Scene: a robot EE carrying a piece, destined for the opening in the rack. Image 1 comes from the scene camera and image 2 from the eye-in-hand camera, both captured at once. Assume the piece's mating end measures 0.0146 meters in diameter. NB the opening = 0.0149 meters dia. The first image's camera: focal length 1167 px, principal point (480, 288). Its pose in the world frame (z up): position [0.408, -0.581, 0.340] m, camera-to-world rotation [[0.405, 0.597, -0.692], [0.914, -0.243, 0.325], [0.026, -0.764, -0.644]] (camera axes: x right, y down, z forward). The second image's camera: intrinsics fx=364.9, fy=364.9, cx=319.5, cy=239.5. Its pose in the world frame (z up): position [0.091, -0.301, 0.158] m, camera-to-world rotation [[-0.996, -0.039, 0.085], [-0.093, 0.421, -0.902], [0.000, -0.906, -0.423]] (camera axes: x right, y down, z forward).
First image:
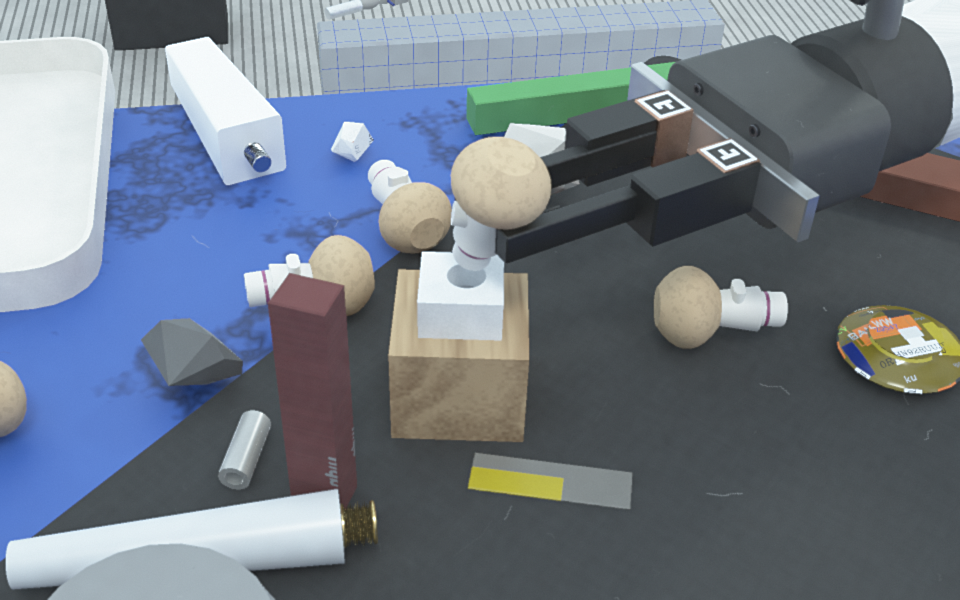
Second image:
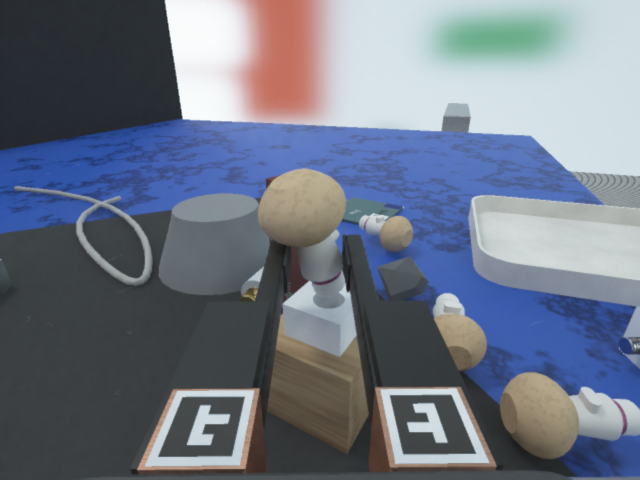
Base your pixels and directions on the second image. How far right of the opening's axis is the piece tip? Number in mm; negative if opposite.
0.4
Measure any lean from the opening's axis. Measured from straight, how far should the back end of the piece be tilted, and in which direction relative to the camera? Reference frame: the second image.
7°, away from the camera
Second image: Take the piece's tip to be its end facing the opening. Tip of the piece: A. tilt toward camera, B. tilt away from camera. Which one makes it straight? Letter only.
A
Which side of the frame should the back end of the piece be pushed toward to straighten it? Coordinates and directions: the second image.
Right
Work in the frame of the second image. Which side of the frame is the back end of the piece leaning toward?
Left
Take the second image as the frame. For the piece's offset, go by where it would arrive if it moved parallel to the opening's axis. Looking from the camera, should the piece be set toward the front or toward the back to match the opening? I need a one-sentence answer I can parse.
It should be set toward the back.
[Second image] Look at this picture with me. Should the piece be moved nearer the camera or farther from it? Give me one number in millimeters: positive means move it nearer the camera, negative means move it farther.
-2.0 mm
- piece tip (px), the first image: (471, 256)
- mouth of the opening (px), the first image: (466, 275)
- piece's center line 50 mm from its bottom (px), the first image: (508, 164)
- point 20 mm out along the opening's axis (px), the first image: (467, 233)
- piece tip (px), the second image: (329, 286)
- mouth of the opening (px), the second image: (328, 299)
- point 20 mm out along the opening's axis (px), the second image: (329, 261)
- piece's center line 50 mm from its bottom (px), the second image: (294, 186)
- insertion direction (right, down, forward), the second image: [0.00, 0.91, 0.42]
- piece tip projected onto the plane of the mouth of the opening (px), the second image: (329, 301)
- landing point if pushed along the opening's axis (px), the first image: (470, 273)
